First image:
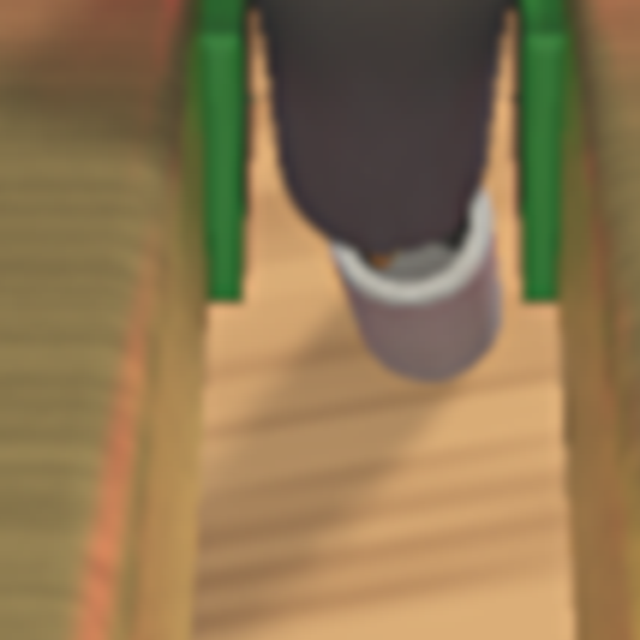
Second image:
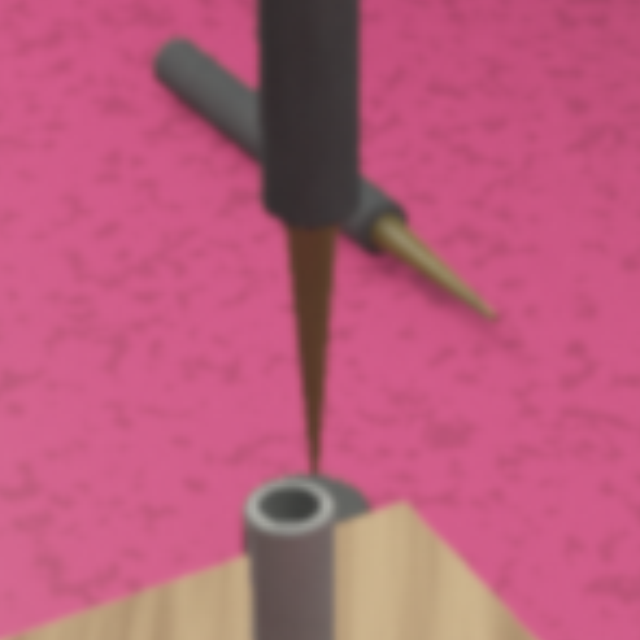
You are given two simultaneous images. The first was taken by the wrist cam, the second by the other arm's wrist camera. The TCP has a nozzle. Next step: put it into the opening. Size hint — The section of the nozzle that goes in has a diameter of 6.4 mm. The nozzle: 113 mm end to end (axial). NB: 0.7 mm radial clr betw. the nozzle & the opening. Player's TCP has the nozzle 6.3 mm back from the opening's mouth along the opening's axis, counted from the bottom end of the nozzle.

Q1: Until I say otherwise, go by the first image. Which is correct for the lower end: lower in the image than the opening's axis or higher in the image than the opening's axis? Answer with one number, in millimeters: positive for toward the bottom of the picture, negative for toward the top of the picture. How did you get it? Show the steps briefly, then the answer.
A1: Lower end at (382, 259), opening at (408, 220)
Gap along the axis ≈ 6.3 mm
Pushed straight in, it lands at (387, 274)
Its miss has a component of 53.6 px toward the bottom of the picture
Scale that way ≈ 16.13 px/mm
Offset = 53.6 / 16.13 = 3.3 mm
So: 3.3
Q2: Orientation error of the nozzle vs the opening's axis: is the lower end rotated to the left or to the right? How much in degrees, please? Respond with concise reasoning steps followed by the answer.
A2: Lower end at (382, 259)
50 mm back along its center line: (382, 94)
If it were straight, that would be at (335, 100)
The difference has a component of 47.1 px to the right
At about 20.66 px/mm, that's 47.1 / 20.66 = 2.3 mm
Its back end leans asin(2.3 / 50) = 3° that way, so its lower end points to the left
So: left, 3°
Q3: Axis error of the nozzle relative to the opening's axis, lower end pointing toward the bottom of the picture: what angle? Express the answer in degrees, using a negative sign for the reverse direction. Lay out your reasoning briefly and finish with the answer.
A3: Lower end at (382, 259)
50 mm back along its center line: (382, 94)
If it were straight, that would be at (335, 100)
The difference has a component of 5.8 px toward the top of the picture
At about 20.31 px/mm, that's 5.8 / 20.31 = 0.3 mm
Its back end leans asin(0.3 / 50) = 0° that way
So: 0
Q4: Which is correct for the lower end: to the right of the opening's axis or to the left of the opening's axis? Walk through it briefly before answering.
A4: Lower end at (382, 259), opening at (408, 220)
Gap along the axis ≈ 6.3 mm
Pushed straight in, it lands at (387, 274)
Its miss has a component of 20.7 px to the left
Scale that way ≈ 16.29 px/mm
Offset = 20.7 / 16.29 = 1.3 mm
So: left
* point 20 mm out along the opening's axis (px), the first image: (394, 164)
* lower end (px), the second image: (314, 471)
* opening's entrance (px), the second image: (290, 505)
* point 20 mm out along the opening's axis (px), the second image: (286, 365)
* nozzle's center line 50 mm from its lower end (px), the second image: (309, 78)
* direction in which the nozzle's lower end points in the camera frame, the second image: [0.04, 0.83, 0.55]
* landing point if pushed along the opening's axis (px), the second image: (315, 514)
